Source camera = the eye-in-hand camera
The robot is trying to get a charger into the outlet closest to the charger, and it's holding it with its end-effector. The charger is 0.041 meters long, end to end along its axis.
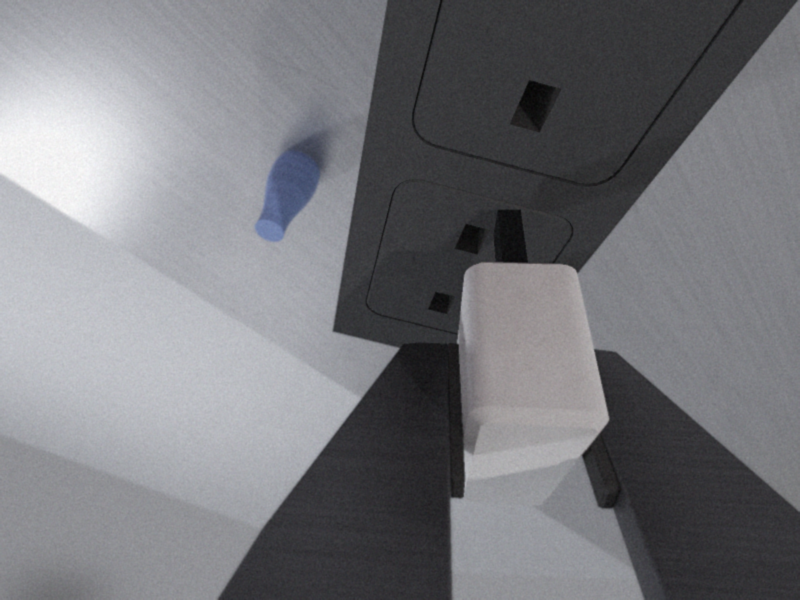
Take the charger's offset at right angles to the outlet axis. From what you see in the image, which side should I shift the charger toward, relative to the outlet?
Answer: The left

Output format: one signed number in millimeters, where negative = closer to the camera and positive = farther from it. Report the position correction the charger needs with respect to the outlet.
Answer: 7.2

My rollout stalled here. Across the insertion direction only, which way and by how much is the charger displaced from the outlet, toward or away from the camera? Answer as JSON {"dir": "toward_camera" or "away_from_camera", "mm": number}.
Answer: {"dir": "toward_camera", "mm": 7.2}

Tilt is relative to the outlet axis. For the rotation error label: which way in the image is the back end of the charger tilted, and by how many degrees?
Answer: Right, 4°

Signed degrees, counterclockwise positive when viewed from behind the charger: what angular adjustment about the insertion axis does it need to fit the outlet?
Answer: -14

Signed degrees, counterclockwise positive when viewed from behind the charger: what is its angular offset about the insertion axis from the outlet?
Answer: +14

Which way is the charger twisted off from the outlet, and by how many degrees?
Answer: Counterclockwise, 14°

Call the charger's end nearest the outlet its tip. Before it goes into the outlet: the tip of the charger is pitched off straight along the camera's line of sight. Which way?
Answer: Toward the lens
